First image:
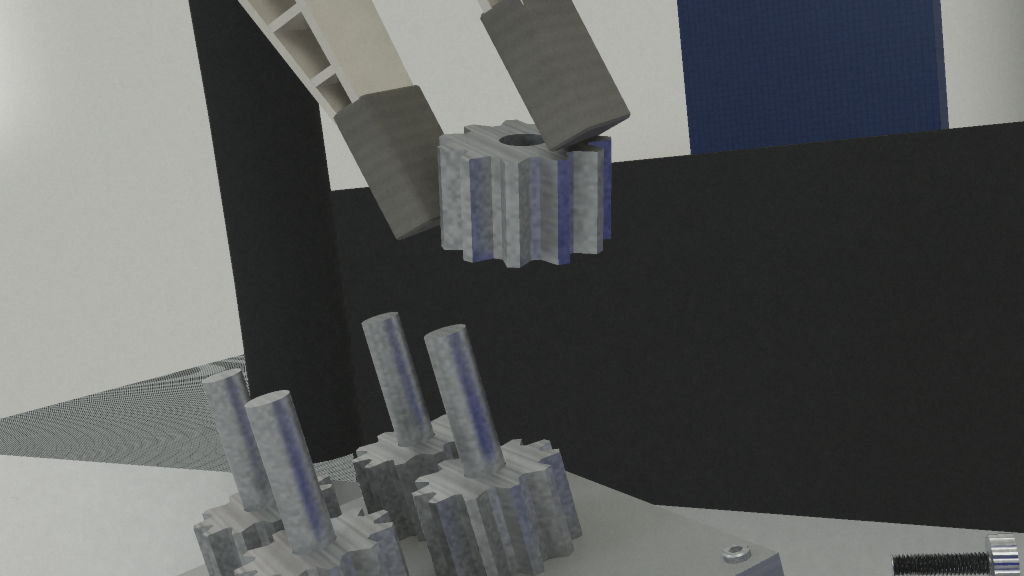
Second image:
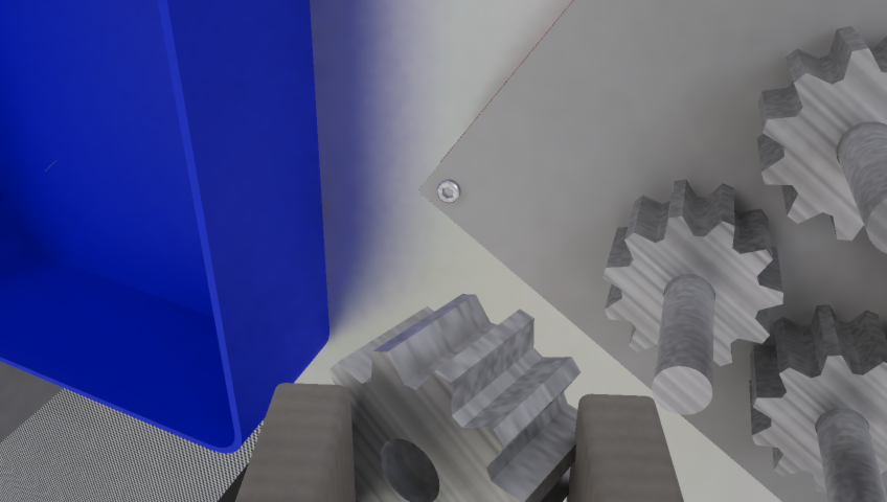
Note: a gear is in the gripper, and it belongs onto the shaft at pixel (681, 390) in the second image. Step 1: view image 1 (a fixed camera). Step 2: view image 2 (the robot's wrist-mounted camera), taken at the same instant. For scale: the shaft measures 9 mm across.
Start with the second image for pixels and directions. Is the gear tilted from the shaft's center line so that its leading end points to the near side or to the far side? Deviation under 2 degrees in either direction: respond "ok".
ok

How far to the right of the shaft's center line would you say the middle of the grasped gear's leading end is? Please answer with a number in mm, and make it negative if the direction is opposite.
-26

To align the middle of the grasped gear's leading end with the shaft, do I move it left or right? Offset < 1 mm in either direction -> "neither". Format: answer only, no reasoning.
right

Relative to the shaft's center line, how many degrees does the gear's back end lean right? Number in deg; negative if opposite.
-17.4

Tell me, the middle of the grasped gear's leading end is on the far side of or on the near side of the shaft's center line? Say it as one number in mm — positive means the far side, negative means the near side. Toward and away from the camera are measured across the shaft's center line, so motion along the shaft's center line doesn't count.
-1

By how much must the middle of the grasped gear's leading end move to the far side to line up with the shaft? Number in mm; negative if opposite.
+1
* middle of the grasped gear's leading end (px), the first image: [525, 238]
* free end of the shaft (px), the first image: [444, 331]
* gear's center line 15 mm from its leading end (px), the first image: [524, 162]
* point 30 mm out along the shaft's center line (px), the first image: [403, 192]
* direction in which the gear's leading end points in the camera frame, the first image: [0.02, 0.93, 0.36]
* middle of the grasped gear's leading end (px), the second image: [491, 400]
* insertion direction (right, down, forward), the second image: [0.30, -0.43, 0.85]
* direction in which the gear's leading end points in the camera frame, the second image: [0.57, -0.32, 0.76]
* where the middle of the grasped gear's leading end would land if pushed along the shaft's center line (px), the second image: [517, 340]
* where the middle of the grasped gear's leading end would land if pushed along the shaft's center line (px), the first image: [548, 320]

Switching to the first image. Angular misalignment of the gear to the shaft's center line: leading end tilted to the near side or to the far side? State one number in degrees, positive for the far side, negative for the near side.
+11.7

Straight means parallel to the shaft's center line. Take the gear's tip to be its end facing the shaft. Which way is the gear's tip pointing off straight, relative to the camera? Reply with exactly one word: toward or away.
away
